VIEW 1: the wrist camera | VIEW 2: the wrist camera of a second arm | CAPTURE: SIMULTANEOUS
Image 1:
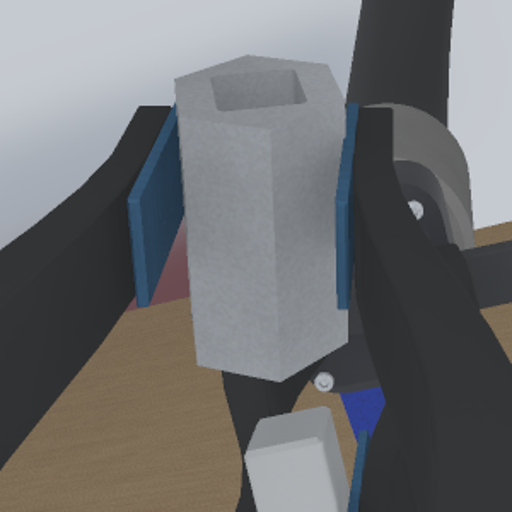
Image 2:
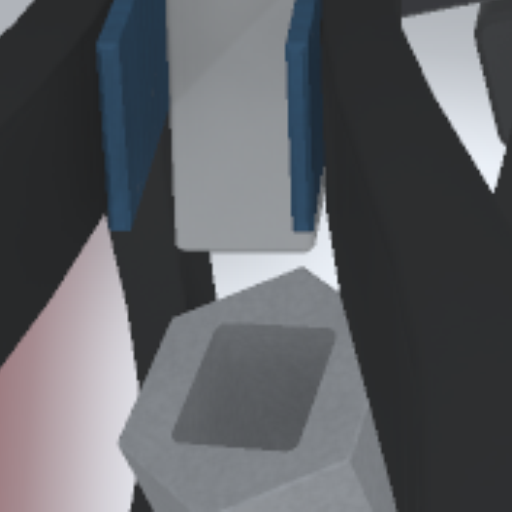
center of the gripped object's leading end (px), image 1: [268, 328]
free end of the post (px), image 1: [287, 427]
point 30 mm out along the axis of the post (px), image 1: [243, 248]
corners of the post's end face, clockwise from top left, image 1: [260, 419], [324, 405], [316, 436], [247, 451]
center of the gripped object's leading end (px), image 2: [255, 384]
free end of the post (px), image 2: [254, 219]
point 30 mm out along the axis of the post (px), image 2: [263, 494]
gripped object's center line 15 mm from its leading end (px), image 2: [301, 481]
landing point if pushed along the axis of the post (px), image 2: [250, 236]
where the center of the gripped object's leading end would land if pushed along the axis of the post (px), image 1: [290, 419]
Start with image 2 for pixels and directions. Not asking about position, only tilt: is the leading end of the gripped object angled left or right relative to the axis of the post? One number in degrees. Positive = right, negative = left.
-16.1
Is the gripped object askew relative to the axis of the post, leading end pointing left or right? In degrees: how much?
left, 16.1°
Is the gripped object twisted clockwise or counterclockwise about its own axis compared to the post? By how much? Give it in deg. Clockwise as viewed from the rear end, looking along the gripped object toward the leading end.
counterclockwise, 14.9°
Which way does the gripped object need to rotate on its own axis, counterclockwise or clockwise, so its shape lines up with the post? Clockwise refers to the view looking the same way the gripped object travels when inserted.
clockwise
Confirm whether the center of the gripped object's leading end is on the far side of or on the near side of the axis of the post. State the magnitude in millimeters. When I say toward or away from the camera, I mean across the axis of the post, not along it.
near side, 2.9 mm
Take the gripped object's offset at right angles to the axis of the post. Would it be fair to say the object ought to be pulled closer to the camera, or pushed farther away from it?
pushed
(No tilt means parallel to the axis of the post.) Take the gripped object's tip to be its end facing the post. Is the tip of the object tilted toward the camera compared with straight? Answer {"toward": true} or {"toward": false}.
{"toward": true}
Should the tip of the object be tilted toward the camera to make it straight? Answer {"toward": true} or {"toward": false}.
{"toward": false}
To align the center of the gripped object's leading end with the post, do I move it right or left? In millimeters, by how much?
right, 0.4 mm
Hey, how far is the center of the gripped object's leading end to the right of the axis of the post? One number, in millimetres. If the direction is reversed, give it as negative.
-0.4
